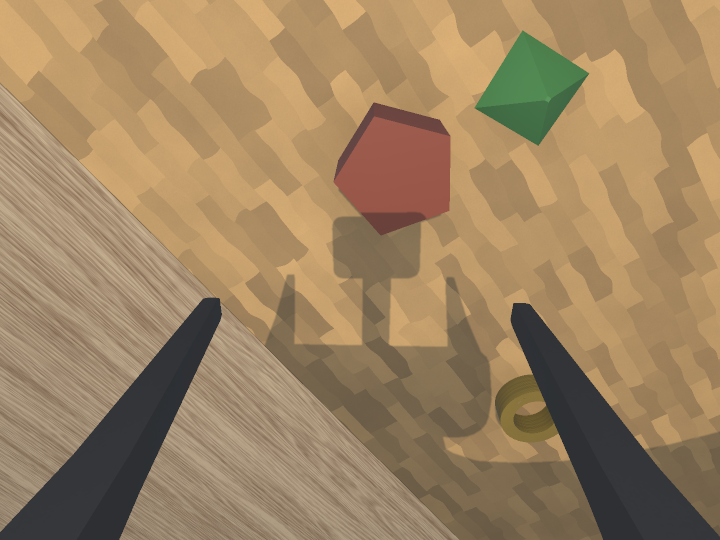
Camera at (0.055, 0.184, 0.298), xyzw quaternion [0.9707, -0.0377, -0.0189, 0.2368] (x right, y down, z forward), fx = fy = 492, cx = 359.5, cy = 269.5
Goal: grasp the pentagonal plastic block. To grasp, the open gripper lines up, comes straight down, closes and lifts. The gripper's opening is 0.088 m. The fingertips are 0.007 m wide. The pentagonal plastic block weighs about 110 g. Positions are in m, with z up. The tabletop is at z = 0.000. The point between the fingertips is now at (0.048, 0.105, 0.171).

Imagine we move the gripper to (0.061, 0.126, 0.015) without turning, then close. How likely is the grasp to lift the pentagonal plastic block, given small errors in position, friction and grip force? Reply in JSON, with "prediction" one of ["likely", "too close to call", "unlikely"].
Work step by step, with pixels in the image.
Open fingertips: (310, 128) and (466, 130)
Their height above the table: 0.015 m
Way in: clear.
The fingers overlap it by 0.030 m from their tips.
Width at the pads: 0.048 m
Once gripped, the pads press on it about 20° from head-on.
Weight: about 110 g
Center of mass: (395, 166), 0.020 m horizontally from the middle of where it's gripped
The pads can hold that.
Answer: {"prediction": "likely"}

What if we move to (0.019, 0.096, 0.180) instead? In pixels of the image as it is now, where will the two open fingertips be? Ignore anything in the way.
(125, 352) and (419, 357)

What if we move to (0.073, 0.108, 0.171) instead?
(303, 295) and (599, 300)

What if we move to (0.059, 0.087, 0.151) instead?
(277, 319) and (526, 324)
